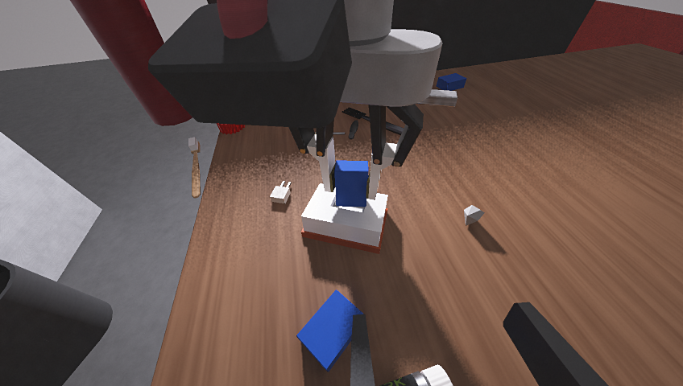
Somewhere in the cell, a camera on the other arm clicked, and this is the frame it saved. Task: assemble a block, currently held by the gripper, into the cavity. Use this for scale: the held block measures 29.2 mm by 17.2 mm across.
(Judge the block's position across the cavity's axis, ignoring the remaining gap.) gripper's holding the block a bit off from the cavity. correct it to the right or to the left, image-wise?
to the left
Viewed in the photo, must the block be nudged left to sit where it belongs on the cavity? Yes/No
Yes
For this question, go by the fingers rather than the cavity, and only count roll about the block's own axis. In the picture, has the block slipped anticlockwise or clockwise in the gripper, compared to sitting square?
anticlockwise
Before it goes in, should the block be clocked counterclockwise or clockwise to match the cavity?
clockwise
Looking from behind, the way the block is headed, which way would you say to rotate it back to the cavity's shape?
Clockwise.
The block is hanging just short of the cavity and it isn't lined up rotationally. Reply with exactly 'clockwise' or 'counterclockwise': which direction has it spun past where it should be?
counterclockwise
